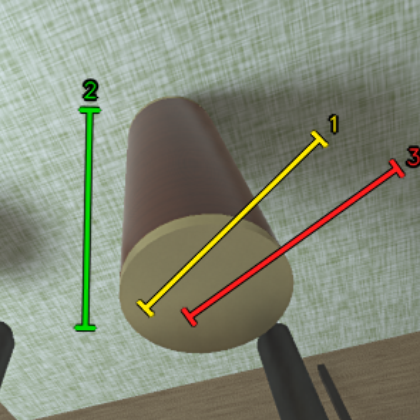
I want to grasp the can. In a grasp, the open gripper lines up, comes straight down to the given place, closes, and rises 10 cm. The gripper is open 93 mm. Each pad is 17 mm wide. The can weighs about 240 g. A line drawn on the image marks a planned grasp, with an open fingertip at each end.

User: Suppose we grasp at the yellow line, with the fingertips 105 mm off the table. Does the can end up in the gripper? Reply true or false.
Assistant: true
